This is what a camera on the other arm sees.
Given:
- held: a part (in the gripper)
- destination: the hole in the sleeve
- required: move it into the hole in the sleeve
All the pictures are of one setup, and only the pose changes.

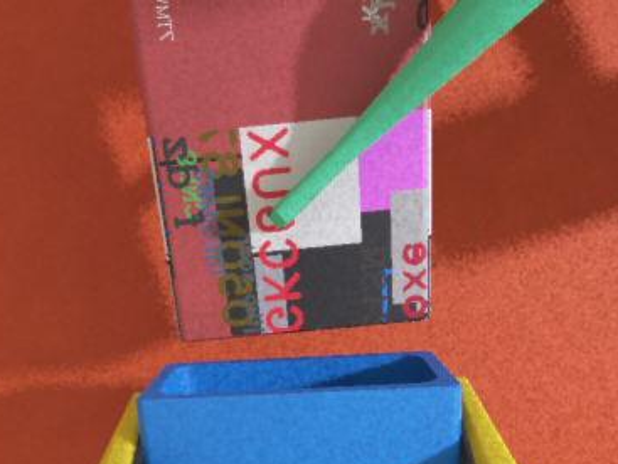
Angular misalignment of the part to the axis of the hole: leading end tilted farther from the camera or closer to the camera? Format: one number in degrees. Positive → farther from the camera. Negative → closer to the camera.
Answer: 5

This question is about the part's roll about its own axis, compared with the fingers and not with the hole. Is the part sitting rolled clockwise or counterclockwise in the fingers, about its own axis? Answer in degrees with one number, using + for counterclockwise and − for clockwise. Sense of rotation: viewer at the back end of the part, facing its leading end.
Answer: 0

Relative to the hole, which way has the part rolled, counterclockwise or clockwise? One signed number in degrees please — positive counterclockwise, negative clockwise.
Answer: 3

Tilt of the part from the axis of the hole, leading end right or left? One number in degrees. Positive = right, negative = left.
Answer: 2

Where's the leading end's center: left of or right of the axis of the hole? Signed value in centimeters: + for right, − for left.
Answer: 0.19

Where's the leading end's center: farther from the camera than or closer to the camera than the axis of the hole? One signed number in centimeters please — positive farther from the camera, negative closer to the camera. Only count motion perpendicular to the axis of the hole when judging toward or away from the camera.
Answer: 0.38

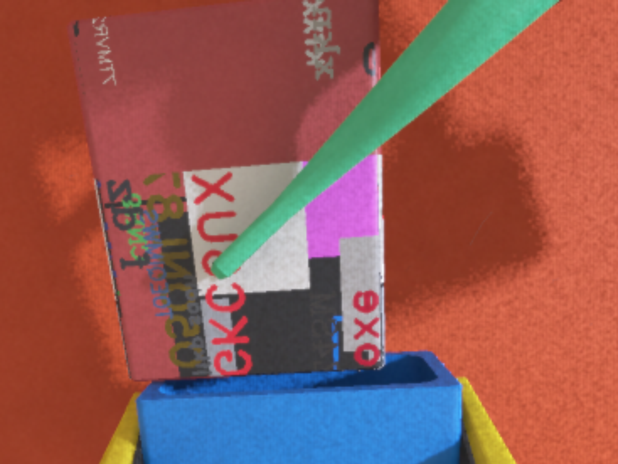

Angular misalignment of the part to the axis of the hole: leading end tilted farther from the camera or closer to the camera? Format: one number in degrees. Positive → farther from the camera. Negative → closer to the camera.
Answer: 4

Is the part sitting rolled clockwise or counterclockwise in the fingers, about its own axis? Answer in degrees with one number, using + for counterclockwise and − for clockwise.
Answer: 0

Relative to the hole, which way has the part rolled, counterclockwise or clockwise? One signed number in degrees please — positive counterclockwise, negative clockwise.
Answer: -2

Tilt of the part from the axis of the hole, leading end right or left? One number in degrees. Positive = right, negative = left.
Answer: 1

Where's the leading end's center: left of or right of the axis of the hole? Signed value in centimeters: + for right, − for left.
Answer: -0.88

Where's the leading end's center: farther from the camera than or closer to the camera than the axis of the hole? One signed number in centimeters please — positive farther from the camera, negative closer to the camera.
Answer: -0.22

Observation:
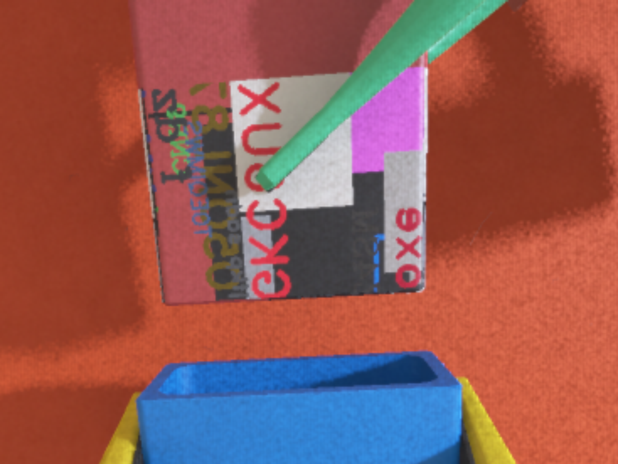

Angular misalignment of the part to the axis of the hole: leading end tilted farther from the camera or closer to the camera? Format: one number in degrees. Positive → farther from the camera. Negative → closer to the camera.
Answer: 0

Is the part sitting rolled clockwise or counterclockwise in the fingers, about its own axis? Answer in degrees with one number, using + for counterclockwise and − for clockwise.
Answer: 0

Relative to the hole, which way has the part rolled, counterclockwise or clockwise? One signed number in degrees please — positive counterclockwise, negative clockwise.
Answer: 0

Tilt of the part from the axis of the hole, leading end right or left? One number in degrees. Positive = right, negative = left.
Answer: 0

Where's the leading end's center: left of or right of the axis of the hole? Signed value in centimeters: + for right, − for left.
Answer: 0.00

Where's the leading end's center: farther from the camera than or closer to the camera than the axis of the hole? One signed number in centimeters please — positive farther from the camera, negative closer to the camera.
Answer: 0.00

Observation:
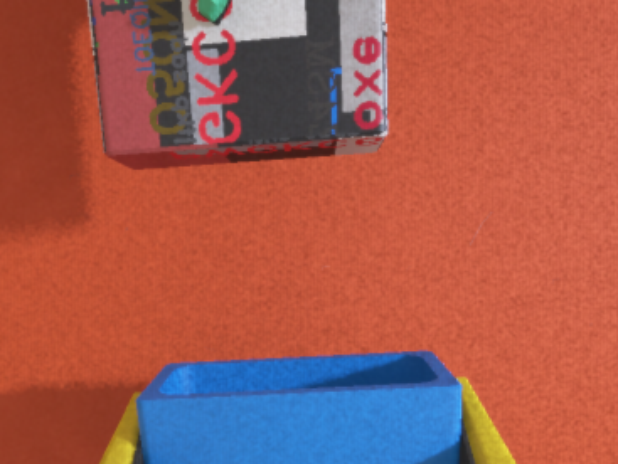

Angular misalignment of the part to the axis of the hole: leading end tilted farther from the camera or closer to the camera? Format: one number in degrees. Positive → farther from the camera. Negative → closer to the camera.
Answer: -5

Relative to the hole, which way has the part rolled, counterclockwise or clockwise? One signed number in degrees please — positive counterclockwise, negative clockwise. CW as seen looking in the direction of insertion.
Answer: -1

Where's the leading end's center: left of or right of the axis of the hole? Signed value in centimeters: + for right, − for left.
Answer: -0.79

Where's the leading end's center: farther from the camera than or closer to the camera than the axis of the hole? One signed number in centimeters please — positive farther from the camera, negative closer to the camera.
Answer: -0.19

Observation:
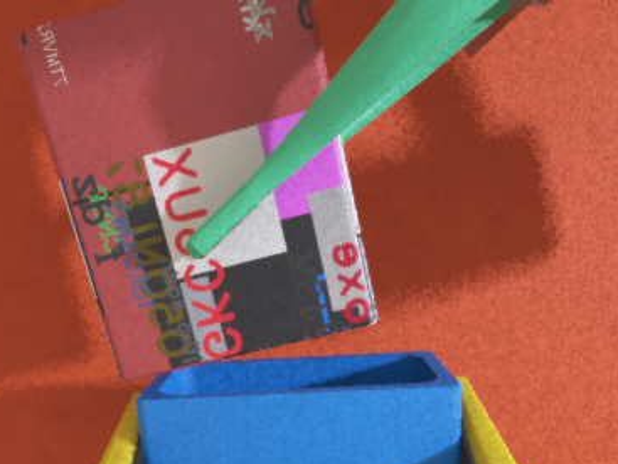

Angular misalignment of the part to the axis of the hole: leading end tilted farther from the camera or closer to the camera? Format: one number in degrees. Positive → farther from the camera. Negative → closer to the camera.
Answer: -4

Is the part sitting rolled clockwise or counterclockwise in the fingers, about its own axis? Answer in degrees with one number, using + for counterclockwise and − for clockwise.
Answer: 0

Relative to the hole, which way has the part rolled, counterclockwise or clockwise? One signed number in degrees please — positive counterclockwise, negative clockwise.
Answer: -1

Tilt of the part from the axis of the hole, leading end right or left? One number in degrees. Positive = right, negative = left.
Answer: 10

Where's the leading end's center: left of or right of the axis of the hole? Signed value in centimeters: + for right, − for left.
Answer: -1.02

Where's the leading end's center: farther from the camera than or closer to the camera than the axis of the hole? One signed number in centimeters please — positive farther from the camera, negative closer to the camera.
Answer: -0.51

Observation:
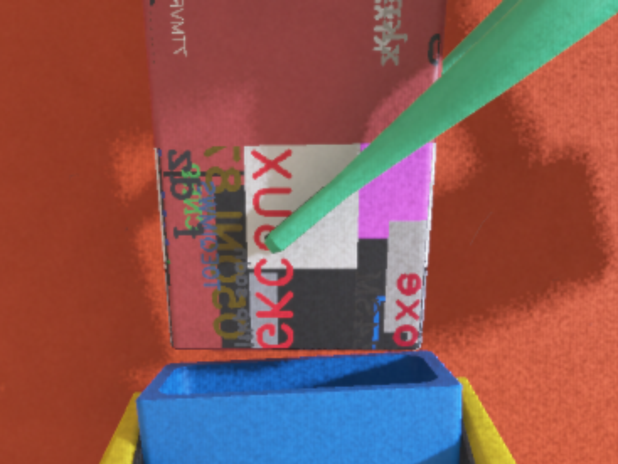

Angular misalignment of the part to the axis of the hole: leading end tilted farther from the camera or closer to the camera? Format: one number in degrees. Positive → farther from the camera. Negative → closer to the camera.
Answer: 5

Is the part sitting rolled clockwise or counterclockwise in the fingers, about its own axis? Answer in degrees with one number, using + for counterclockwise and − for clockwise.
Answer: 0

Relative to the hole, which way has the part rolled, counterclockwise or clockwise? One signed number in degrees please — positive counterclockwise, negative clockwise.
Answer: -1

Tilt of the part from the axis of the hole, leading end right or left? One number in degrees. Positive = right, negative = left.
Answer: -3

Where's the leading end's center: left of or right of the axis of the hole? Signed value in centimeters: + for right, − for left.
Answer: 0.01

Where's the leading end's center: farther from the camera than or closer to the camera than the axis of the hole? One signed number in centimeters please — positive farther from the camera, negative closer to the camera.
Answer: 0.35
